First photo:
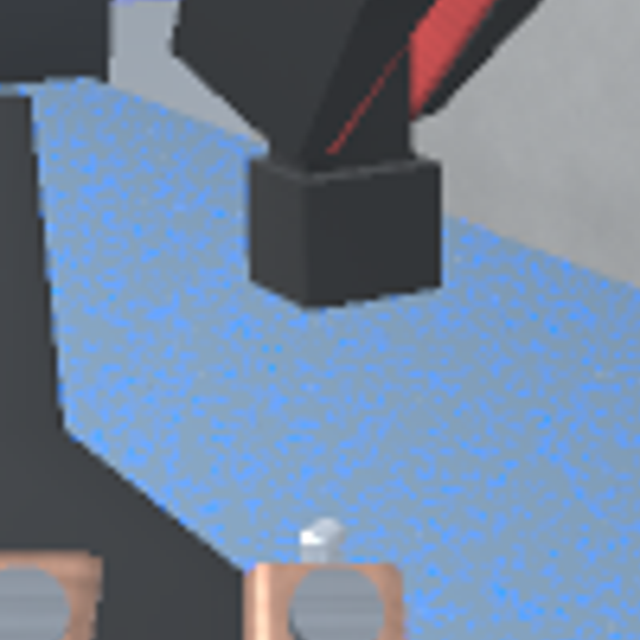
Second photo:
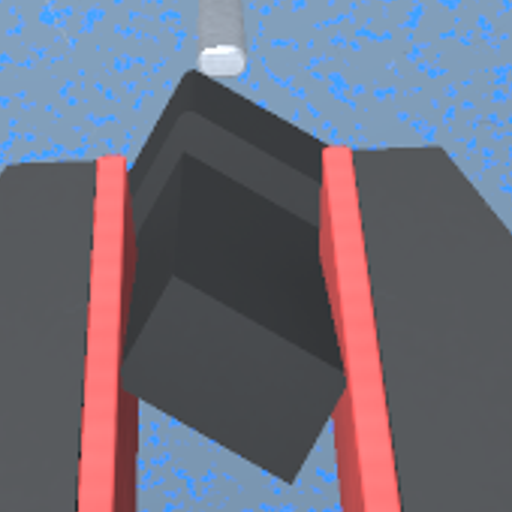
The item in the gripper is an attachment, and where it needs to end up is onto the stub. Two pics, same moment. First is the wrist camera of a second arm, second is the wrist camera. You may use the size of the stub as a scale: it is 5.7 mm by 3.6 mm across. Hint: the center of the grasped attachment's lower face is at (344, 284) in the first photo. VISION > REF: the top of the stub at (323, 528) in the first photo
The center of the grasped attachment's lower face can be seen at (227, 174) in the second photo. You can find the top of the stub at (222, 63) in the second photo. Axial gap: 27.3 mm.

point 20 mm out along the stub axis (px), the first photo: (337, 350)
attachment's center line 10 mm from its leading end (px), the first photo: (342, 190)
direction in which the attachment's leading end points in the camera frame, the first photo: [0.02, 0.99, 0.15]
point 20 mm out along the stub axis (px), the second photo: (225, 139)
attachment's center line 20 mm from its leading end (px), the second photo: (229, 268)
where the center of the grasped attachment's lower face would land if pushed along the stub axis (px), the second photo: (222, 65)
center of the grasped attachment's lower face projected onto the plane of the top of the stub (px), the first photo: (325, 528)
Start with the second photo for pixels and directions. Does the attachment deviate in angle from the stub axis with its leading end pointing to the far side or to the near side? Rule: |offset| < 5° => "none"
far side
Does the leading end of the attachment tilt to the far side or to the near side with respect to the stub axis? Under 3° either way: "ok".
far side
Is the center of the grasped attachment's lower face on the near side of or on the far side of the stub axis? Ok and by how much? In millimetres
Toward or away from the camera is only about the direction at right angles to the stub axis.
0.2 mm to the far side
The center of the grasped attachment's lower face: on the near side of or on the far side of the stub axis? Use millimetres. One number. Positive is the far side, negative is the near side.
+0.2
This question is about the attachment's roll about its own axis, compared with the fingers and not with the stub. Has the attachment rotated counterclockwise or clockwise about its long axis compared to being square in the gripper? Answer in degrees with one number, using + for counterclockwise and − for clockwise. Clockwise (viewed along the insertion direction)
-32
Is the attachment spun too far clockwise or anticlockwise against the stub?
clockwise
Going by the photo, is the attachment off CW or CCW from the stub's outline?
It's off 32° CW.
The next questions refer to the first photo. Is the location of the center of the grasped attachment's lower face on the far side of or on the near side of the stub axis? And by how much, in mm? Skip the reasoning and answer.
0.1 mm to the near side
